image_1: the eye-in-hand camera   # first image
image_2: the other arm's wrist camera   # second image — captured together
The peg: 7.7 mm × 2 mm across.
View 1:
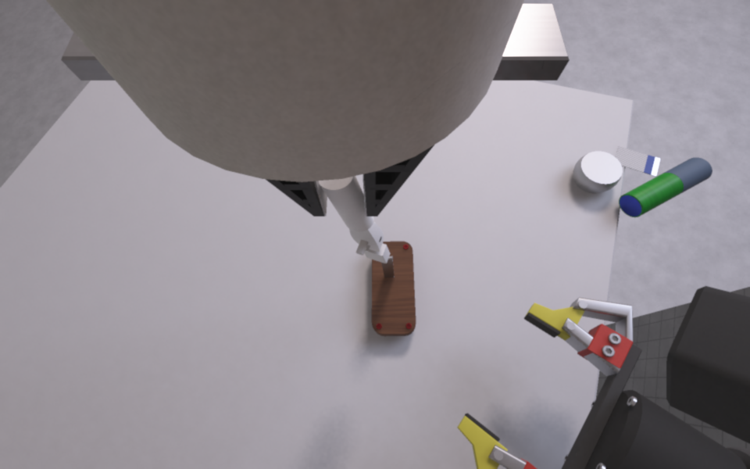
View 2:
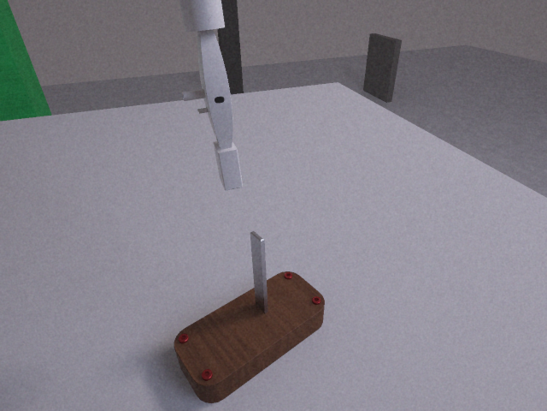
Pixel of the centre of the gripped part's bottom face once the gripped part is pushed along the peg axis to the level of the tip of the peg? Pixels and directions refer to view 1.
[381, 269]
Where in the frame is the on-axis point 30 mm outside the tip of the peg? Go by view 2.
[253, 171]
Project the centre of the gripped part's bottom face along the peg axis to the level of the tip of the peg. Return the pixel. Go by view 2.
[236, 238]
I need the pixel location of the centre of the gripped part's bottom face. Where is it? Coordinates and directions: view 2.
[230, 182]
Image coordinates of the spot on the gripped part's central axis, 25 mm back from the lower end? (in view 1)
[370, 240]
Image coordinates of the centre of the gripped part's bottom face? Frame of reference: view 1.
[378, 255]
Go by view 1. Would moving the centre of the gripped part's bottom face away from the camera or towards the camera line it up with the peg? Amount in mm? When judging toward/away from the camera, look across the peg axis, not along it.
Away, 7.1 mm
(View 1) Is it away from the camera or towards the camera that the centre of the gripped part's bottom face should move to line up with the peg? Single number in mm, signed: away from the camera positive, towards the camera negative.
+7.1
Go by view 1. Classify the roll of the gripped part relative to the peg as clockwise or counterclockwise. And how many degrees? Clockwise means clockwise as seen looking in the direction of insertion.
Clockwise, 21°
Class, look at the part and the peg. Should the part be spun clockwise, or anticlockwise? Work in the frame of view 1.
anticlockwise
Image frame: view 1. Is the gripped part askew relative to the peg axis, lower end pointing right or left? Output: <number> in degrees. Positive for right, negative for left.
+6
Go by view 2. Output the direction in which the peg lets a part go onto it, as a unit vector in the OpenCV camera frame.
[0.02, 0.83, 0.56]
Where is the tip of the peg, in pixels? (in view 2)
[257, 235]
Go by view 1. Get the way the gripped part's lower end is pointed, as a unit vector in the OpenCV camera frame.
[0.18, 0.37, 0.91]
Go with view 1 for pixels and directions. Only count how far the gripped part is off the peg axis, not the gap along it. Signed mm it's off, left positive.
4.7 mm
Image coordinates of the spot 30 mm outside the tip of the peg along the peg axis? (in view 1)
[384, 240]
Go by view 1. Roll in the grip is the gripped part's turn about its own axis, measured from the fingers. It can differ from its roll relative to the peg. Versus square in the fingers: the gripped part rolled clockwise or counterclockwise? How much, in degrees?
Clockwise, 21°
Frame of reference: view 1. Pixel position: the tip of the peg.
[386, 257]
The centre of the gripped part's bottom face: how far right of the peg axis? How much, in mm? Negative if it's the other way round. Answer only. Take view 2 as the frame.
-8.5
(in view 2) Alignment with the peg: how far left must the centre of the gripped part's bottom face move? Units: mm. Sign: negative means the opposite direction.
-8.5
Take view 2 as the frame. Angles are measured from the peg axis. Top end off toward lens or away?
away
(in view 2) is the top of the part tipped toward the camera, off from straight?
no
